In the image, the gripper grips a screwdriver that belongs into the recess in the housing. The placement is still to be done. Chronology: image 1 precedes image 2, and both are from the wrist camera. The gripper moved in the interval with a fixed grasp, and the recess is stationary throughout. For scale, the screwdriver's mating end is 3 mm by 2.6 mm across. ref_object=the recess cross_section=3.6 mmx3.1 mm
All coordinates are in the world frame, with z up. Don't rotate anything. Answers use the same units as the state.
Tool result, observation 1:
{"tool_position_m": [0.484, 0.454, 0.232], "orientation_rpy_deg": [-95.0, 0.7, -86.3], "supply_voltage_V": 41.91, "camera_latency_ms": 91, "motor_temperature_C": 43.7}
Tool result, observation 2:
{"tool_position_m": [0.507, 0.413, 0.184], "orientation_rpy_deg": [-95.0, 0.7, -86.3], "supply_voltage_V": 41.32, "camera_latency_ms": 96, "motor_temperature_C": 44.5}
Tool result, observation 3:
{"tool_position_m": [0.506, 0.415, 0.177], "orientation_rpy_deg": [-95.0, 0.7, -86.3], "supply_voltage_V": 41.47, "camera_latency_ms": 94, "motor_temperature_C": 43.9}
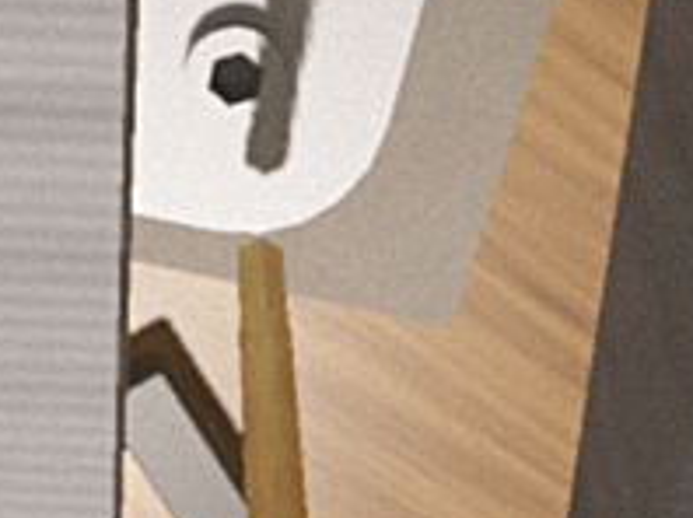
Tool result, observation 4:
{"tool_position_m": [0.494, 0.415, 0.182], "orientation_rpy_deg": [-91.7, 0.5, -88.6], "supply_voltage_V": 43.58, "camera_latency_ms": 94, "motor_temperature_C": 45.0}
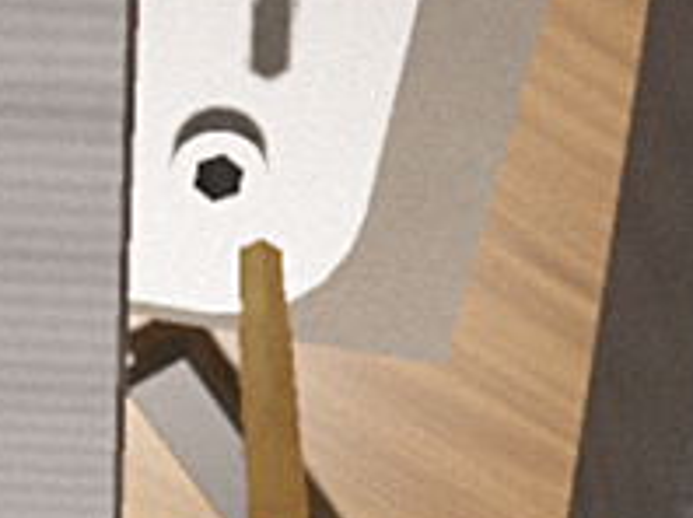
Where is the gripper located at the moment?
[0.494, 0.415, 0.182]
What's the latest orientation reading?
[-91.7, 0.5, -88.6]
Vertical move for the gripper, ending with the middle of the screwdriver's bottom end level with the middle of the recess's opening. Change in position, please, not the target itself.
[0.000, 0.000, -0.009]
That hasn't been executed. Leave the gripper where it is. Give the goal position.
[0.494, 0.415, 0.182]
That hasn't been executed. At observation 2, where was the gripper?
[0.507, 0.413, 0.184]
